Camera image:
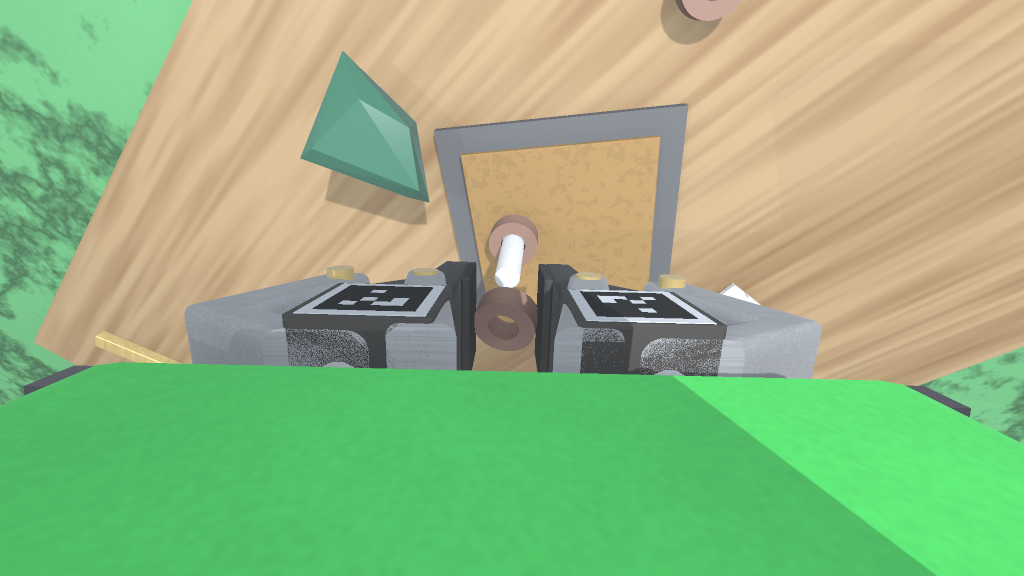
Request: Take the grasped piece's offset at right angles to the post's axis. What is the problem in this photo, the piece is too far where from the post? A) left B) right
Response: B
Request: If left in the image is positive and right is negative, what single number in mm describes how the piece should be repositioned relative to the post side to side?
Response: +2 mm
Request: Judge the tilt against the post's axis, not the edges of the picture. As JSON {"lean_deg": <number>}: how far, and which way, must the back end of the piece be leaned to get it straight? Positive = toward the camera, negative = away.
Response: {"lean_deg": 4}
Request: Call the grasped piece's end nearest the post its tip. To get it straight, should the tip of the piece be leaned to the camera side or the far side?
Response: Lean it 4° to the far side.
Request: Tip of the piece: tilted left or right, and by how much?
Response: Right by 6°
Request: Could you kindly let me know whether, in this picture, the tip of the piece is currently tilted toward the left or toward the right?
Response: The tip is tilted toward the right.
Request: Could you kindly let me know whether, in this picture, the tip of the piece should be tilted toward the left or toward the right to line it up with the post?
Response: The tip should be tilted toward the left.
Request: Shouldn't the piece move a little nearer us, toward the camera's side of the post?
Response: Yes
